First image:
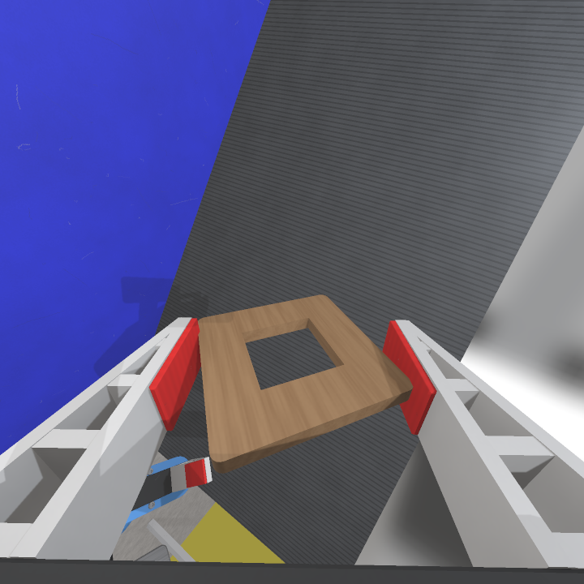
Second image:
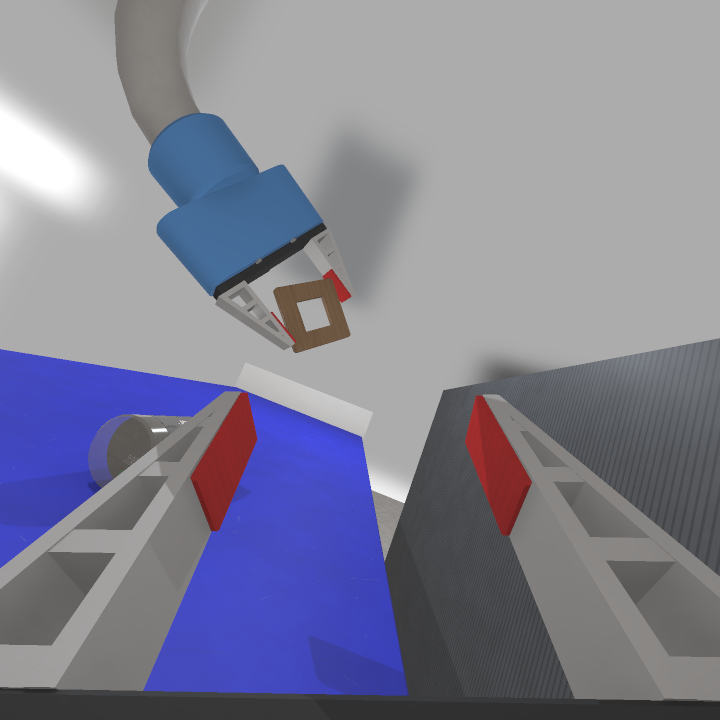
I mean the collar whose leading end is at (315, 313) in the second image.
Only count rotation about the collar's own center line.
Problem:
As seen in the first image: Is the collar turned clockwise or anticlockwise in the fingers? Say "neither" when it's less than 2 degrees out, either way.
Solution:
Anticlockwise
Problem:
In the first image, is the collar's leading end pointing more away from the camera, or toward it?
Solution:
Away
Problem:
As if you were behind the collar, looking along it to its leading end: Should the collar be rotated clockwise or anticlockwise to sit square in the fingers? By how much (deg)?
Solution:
22 degrees clockwise
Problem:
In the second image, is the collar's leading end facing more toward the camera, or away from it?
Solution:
Toward
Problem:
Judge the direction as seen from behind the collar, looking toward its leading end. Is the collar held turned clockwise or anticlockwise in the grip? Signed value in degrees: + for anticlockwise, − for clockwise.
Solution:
22
